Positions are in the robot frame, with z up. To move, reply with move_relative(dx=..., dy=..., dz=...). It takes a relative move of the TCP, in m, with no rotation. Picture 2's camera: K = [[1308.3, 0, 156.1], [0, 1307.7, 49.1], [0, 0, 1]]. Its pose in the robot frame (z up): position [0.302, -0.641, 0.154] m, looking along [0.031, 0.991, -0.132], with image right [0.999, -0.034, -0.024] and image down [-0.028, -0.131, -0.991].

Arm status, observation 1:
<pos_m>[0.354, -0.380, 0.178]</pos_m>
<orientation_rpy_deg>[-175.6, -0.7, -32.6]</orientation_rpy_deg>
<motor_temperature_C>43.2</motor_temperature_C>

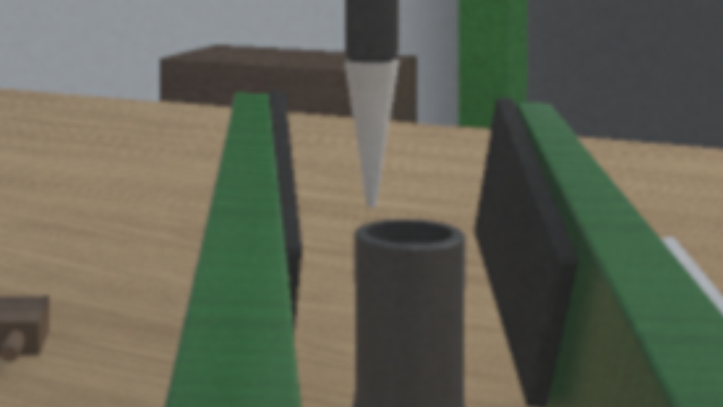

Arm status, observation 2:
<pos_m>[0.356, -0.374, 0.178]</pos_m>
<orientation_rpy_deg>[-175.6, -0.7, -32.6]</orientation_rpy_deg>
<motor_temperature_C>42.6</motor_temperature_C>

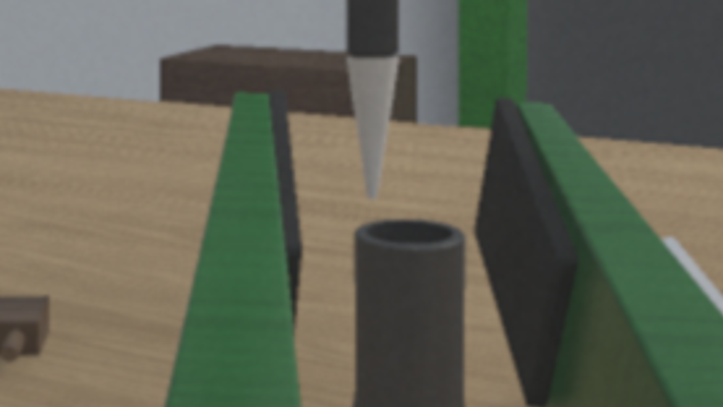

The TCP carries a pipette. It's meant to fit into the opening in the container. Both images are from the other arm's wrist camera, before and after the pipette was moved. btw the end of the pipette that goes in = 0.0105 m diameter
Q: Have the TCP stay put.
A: move_relative(dx=0.000, dy=0.000, dz=0.000)

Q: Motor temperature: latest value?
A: 42.6 C

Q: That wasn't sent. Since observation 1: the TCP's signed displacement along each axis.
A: [0.002, 0.006, 0.000]
